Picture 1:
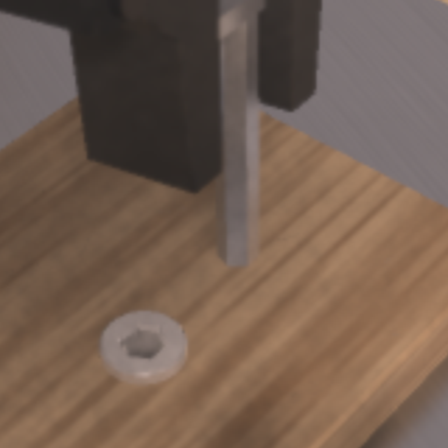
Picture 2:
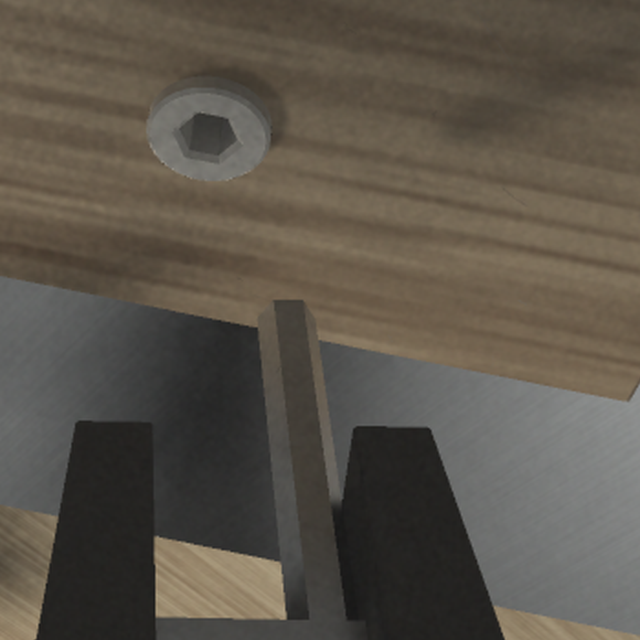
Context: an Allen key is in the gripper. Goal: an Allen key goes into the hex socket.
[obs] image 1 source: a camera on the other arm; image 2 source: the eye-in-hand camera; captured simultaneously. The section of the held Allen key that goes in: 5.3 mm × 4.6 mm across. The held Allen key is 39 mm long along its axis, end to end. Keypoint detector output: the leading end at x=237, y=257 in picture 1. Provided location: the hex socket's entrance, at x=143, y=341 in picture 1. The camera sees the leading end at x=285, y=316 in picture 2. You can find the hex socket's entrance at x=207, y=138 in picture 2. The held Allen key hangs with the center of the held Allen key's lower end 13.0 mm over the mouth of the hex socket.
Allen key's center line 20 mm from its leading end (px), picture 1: x=236, y=122
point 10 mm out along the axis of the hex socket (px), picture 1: x=140, y=288
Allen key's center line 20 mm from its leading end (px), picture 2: x=306, y=484
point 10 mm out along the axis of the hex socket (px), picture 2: x=196, y=211
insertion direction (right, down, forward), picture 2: [0.15, -0.66, 0.74]
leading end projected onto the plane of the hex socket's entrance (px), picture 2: x=293, y=217
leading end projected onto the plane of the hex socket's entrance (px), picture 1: x=237, y=326

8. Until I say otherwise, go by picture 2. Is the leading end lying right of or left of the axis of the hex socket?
right

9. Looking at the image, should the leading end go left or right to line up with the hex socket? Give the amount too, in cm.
0.90 cm left

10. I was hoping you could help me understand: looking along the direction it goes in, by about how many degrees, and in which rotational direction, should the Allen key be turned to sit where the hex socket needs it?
7.4° clockwise

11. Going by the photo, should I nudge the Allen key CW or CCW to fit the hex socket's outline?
Nudge it 7.4° CW.

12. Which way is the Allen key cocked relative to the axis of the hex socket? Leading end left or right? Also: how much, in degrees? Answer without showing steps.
7.5° left

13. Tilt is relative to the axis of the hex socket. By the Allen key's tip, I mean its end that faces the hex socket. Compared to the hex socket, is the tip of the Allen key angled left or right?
Left.

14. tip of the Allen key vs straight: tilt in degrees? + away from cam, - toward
+6.2°

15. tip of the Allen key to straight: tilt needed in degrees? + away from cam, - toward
-6.2°

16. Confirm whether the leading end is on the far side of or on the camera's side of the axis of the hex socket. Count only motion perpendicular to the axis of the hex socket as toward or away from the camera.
far side

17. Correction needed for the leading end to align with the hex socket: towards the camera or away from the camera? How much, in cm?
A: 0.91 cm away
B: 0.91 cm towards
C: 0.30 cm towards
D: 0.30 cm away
B
